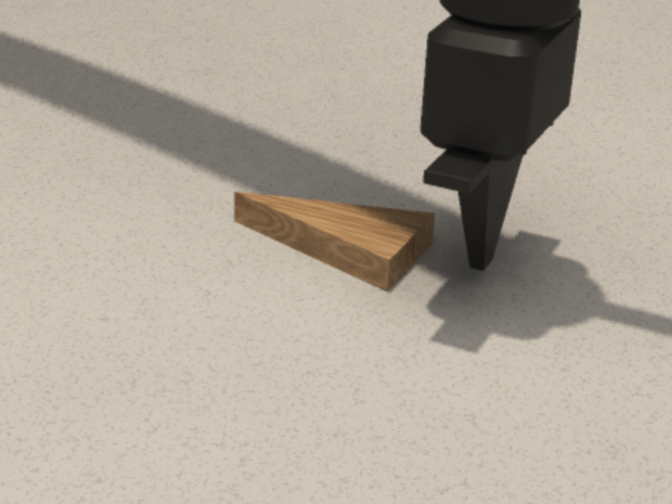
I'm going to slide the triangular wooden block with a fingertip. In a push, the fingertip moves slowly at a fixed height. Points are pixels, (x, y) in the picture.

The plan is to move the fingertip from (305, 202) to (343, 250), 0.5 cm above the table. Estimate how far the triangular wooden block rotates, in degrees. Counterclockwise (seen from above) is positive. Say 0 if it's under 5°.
38
